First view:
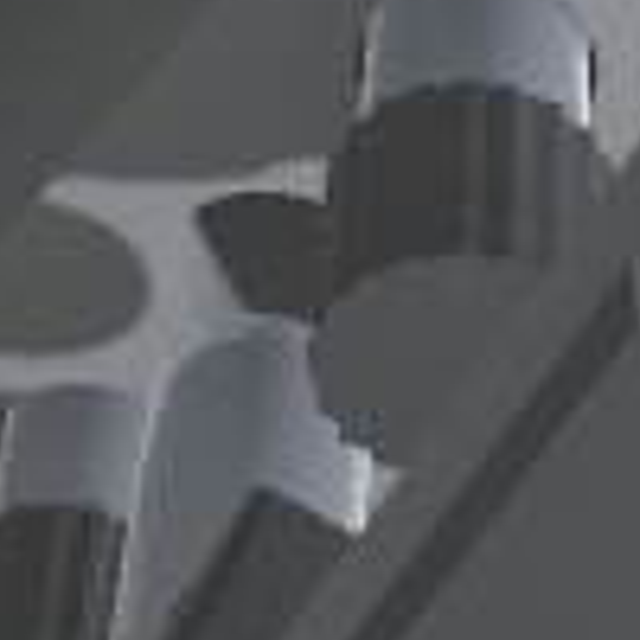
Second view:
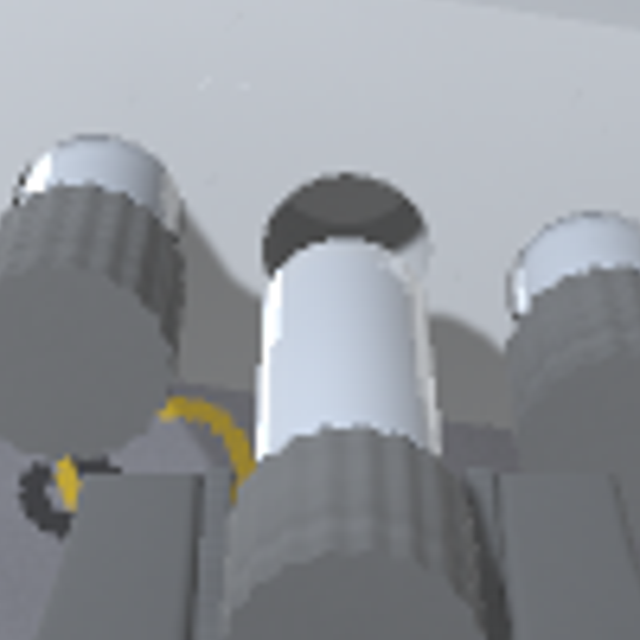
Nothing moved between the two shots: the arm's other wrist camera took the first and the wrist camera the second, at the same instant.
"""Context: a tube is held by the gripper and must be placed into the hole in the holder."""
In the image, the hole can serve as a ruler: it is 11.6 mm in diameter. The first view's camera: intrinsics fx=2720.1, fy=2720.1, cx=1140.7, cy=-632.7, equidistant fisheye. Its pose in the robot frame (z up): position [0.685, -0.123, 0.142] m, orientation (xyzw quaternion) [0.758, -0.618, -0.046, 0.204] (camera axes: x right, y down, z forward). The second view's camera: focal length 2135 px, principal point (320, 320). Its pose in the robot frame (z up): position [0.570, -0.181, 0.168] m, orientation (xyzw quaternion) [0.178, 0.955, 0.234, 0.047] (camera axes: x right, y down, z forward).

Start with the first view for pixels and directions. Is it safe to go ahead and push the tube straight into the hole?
Yes. It's lined up and straight, so push it straight in.
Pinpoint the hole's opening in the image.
(274, 280)
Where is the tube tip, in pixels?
(262, 388)
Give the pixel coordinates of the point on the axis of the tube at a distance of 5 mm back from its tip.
(254, 459)
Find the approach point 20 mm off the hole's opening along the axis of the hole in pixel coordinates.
(243, 564)
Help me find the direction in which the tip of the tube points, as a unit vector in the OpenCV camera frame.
[-0.18, -0.37, 0.91]
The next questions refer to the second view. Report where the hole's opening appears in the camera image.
(346, 251)
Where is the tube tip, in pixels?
(345, 305)
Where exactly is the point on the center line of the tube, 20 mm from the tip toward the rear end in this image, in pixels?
(348, 466)
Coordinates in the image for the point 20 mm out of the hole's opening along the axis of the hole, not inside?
(348, 394)
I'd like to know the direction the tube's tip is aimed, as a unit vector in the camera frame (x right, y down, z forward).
[0.00, -0.47, 0.89]
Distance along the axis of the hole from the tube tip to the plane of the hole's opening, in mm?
8.3 mm
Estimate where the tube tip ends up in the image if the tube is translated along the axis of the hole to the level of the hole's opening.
(344, 251)
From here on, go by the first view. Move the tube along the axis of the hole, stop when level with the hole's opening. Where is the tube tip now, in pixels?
(275, 278)
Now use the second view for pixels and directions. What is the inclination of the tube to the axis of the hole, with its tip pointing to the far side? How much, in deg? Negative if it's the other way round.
0
